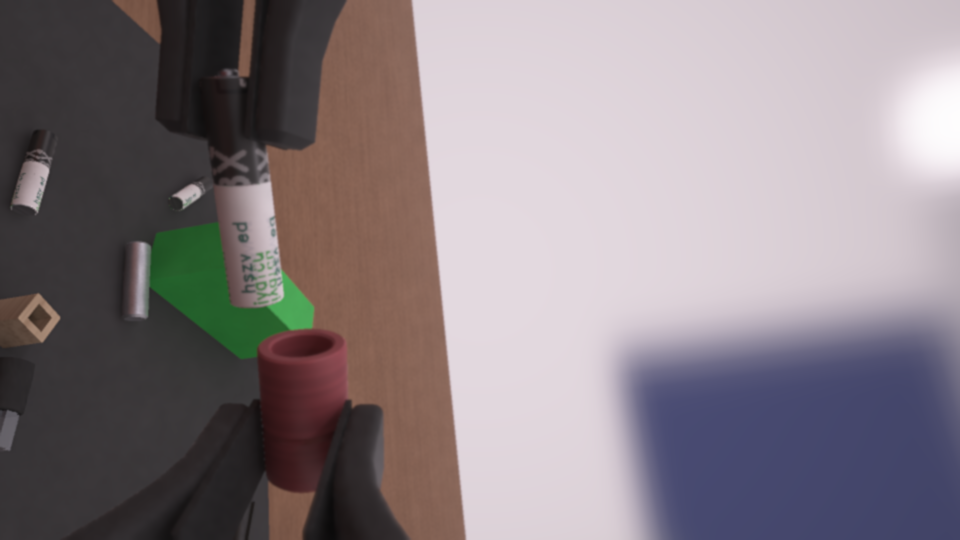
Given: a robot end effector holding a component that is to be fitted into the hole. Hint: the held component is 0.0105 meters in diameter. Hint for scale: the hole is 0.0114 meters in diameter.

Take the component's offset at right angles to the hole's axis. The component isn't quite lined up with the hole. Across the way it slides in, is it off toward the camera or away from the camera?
away
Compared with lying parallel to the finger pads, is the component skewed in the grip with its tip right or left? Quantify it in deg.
right, 6 degrees
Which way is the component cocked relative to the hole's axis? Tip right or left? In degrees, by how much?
right, 3 degrees
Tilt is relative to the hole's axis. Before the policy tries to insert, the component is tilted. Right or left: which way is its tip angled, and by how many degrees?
Right, 3 degrees
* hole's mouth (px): (302, 343)
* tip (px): (257, 300)
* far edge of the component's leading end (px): (257, 293)
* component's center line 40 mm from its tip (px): (231, 99)
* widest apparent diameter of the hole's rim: 62 px
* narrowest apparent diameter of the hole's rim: 23 px
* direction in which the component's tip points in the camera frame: [0.02, 0.96, 0.28]
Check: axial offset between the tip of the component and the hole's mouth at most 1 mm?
no
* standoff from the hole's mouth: 4 mm
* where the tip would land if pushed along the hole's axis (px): (258, 319)
